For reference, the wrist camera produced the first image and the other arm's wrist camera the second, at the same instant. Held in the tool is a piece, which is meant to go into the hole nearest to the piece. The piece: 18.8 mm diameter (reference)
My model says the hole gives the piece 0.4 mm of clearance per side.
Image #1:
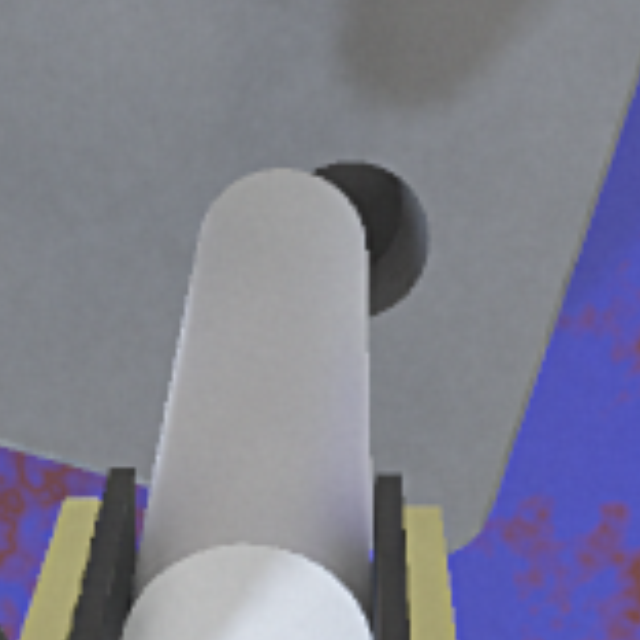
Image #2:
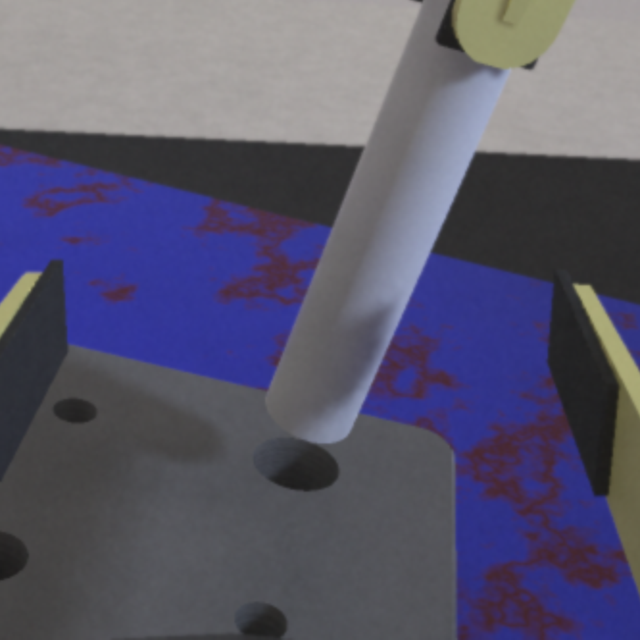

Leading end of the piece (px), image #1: [282, 249]
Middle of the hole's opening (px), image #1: [349, 241]
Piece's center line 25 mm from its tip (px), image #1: [275, 322]
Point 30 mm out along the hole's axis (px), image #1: [385, 294]
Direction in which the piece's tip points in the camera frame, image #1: [0.02, -0.30, 0.95]
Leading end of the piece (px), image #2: [308, 411]
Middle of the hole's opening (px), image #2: [296, 463]
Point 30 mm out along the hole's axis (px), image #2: [323, 344]
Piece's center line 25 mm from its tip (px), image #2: [349, 314]
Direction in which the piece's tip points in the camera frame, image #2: [-0.33, 0.85, 0.41]
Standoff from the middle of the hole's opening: 20.1 mm
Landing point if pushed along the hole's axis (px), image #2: [290, 492]
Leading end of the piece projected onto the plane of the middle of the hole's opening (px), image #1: [264, 216]
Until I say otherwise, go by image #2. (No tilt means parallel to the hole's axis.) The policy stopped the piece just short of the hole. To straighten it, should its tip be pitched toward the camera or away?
Its tip should be pitched toward the camera.
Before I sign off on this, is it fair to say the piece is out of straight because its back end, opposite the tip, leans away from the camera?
No
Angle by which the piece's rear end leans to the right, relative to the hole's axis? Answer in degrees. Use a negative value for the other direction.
8
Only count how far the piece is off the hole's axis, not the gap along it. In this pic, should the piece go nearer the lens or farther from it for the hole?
Farther
